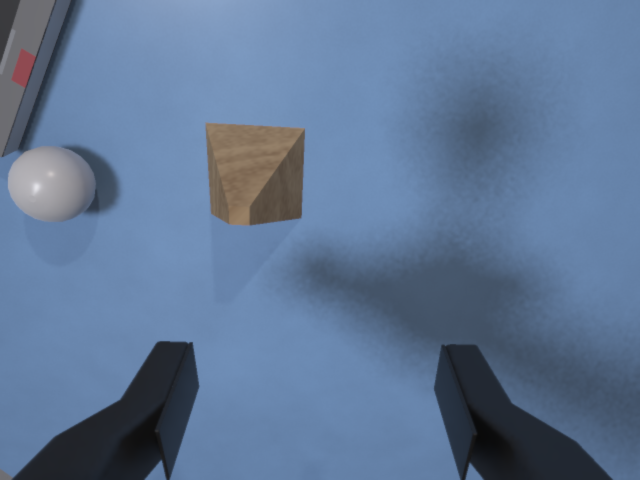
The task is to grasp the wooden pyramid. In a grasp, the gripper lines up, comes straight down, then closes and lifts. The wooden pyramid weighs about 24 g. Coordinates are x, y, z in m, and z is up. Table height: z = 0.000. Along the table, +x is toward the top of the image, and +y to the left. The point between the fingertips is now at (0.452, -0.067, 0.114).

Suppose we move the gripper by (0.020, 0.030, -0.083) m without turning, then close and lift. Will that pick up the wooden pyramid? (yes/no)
yes

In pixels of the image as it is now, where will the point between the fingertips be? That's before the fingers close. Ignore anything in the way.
(244, 182)
